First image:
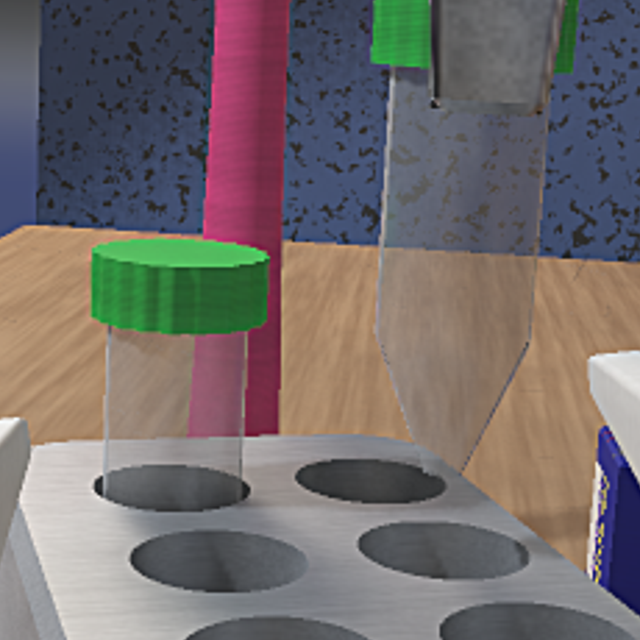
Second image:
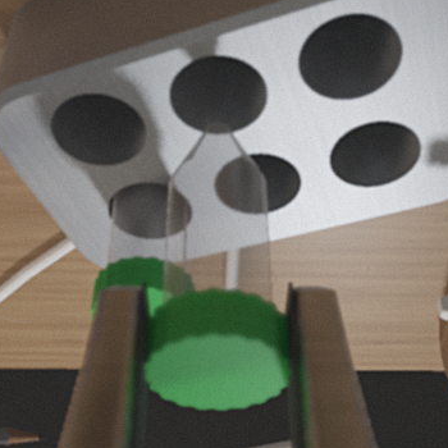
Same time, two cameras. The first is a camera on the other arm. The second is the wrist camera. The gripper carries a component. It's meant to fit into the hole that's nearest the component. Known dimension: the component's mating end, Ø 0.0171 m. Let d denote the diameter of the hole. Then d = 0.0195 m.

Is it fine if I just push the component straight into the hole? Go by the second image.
Yes. It's lined up and straight, so guide it straight in.
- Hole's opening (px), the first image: [443, 549]
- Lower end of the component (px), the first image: [442, 471]
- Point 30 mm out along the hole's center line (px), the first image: [462, 288]
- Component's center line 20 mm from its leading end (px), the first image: [455, 296]
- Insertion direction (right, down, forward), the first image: [-0.05, 0.98, 0.20]
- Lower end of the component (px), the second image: [217, 130]
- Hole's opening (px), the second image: [218, 96]
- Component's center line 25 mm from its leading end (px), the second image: [217, 230]
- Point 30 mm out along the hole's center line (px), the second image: [219, 210]
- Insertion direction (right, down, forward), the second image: [0.00, -0.79, 0.62]
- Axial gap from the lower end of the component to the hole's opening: 9.0 mm
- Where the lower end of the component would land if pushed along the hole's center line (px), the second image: [217, 99]
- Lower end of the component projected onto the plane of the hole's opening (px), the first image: [437, 548]
